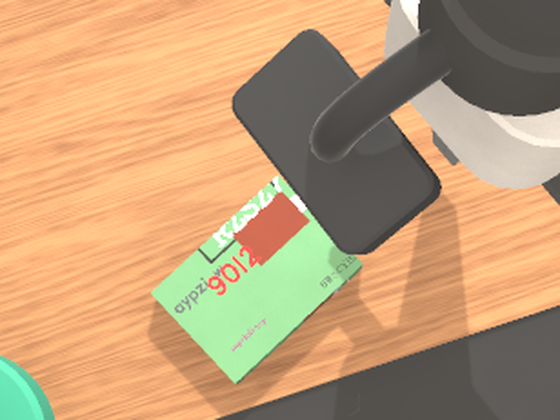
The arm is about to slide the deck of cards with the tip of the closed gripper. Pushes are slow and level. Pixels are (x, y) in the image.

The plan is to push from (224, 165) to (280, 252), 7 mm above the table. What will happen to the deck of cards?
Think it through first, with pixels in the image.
In the image, it goes mostly down.
The center of mass is at (257, 280).
The push's line passes right of the center of mass.
Pushing down, right of the center of mass, turns it clockwise.
Answer: It slides, and turns clockwise by about 25° (seen from above).
